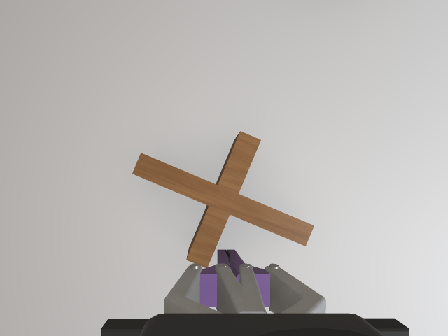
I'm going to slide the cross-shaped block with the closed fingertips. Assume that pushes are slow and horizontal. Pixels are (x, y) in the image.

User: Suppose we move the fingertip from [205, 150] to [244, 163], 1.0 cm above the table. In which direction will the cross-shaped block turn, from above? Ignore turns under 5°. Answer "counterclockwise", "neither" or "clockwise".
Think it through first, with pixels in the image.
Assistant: In the image, it goes mostly right.
The center of mass is at [222, 198].
The push's line passes above the center of mass.
Pushing right, above the center of mass, turns it clockwise.
Answer: clockwise
